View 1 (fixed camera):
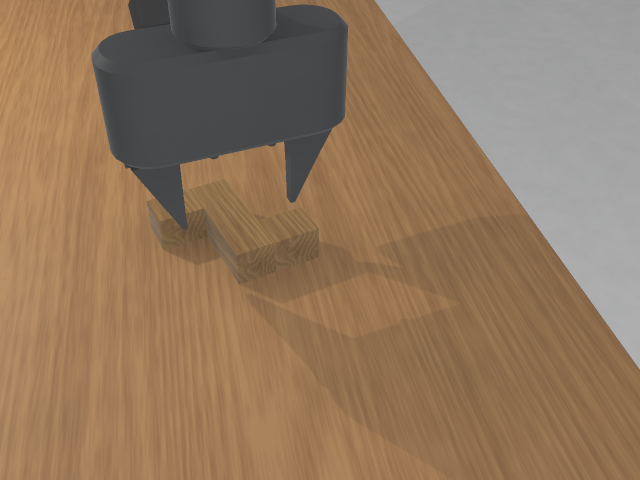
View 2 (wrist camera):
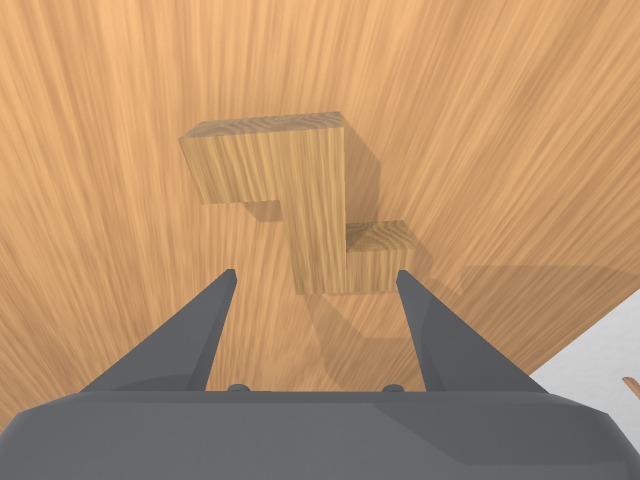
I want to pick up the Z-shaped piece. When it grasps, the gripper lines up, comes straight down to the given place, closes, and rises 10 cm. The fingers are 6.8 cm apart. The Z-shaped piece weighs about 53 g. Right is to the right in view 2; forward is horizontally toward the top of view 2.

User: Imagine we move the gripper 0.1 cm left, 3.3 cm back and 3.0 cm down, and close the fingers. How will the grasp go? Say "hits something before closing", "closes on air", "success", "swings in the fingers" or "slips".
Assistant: closes on air

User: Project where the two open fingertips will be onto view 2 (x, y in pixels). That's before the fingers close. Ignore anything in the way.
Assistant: (256, 281) and (374, 282)

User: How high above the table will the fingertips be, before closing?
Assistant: 0.6 cm
